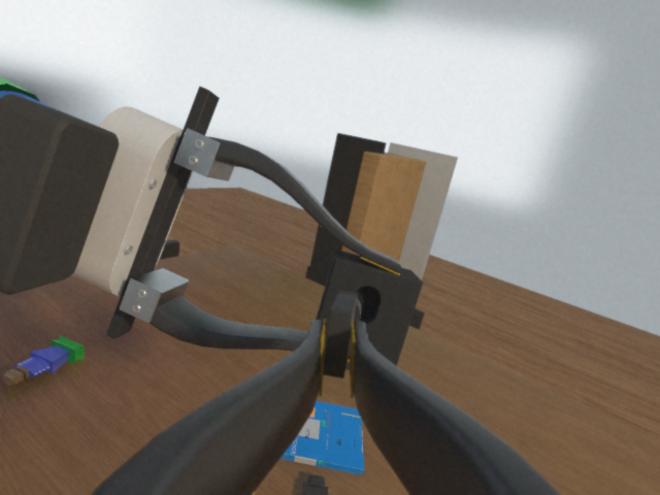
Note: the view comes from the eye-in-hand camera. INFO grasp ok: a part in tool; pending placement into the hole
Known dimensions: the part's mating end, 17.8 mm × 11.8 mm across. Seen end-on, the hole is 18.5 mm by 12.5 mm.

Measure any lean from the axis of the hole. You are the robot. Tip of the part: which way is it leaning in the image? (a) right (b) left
a
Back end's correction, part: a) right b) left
a
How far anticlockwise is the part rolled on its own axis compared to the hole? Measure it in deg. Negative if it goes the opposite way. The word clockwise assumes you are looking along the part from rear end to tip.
9
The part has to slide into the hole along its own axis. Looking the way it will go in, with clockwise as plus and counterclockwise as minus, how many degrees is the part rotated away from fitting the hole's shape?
-9°
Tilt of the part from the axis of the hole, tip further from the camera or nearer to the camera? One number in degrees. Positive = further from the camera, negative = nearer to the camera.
2
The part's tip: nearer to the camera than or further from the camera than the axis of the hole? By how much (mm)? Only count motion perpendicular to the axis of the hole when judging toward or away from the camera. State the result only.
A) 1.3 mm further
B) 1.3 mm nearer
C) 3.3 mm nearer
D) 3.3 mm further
C
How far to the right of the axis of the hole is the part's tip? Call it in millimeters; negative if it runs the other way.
-9.0
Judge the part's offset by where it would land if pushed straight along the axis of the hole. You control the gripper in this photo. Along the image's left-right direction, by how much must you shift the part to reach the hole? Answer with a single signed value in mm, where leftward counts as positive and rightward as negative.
-9.0 mm
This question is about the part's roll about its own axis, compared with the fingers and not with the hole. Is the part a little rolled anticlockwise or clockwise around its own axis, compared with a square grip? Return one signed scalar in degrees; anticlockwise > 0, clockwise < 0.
-6
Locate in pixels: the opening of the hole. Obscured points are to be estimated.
[365, 305]
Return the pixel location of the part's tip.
[346, 314]
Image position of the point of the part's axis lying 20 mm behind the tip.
[341, 328]
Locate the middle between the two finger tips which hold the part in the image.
[337, 343]
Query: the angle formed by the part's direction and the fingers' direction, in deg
6
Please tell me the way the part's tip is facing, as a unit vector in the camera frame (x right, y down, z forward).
[0.12, -0.09, 0.99]
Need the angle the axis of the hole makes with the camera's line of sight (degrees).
16
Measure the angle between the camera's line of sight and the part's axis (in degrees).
16
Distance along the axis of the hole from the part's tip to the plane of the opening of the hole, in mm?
22.3 mm
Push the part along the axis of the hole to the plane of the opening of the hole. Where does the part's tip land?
[345, 300]
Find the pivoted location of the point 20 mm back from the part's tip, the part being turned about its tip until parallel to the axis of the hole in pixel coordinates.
[346, 330]
